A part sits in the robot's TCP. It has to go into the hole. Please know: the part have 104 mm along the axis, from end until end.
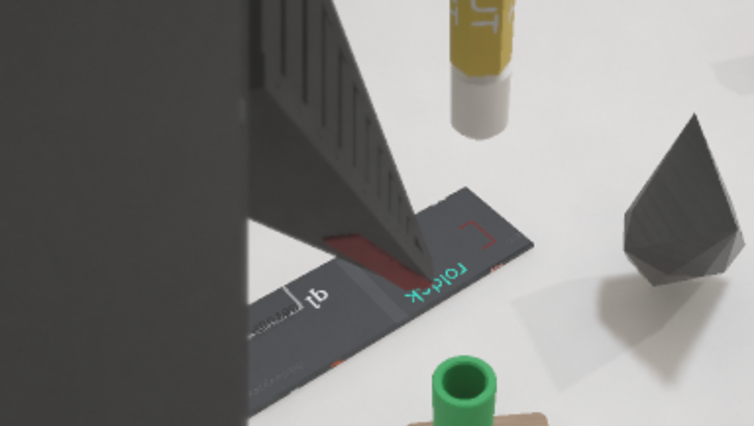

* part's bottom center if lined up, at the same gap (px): [471, 127]
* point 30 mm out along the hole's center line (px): [466, 290]
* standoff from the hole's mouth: 0.0664 m
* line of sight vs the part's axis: 57°
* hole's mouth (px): [464, 380]
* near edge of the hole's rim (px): [463, 398]
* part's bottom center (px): [479, 126]
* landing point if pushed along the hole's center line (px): [469, 379]
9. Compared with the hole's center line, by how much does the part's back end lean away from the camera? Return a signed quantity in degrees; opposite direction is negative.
3
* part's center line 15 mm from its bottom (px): [481, 28]
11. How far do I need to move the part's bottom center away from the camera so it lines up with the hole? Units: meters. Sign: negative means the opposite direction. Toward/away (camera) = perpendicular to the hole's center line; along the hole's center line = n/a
-0.0004
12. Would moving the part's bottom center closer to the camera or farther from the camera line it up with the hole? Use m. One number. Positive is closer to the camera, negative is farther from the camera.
0.0004
